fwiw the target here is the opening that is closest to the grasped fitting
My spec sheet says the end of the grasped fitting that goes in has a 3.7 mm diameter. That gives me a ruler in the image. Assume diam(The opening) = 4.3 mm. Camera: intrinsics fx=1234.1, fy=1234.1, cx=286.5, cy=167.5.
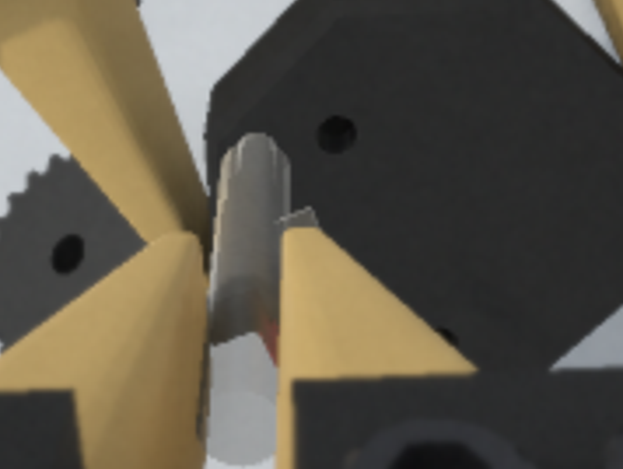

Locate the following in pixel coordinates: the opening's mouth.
(337, 135)
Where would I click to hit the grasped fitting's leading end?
(256, 149)
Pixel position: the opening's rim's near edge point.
(337, 116)
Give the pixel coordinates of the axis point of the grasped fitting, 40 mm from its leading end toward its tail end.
(243, 380)
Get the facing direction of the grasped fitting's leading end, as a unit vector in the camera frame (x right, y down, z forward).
[0.00, -0.40, 0.92]
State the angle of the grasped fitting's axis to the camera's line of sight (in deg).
22.6°
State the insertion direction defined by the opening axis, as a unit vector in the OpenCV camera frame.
[0.00, -0.40, 0.92]
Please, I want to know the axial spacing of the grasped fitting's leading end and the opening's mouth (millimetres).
8.5 mm
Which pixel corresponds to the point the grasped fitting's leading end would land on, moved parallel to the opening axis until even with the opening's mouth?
(258, 117)
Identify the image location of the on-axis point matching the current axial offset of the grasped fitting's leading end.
(340, 168)
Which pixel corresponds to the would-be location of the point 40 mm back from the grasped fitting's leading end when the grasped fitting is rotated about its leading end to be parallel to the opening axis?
(243, 380)
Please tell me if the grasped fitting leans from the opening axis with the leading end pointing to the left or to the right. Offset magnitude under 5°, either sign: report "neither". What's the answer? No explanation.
neither
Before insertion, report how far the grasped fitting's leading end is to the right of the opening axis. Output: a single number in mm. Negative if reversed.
-8.0
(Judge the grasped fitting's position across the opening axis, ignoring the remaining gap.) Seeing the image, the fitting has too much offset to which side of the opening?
The left
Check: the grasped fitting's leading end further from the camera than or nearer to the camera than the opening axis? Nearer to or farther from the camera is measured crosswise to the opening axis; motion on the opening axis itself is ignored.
Nearer
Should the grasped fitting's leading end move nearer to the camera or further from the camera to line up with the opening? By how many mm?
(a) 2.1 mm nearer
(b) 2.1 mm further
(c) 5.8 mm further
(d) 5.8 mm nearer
b
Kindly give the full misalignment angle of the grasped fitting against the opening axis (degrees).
0.0°
